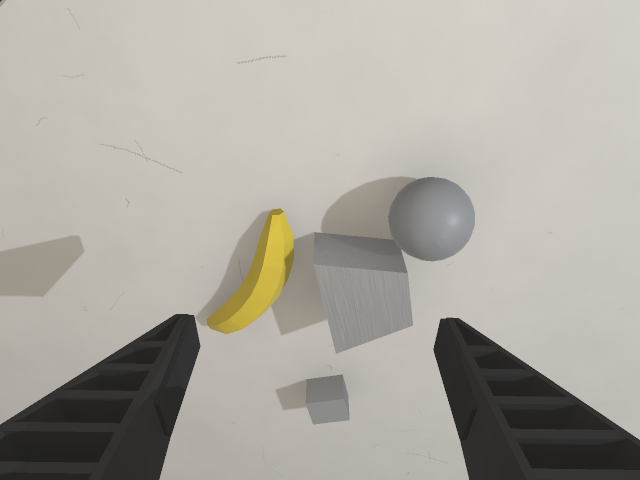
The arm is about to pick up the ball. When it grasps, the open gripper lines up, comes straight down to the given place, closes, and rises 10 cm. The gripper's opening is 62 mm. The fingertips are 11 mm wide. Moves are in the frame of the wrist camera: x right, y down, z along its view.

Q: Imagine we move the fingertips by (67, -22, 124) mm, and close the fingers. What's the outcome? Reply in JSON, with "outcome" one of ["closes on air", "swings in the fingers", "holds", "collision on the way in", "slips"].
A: {"outcome": "slips"}
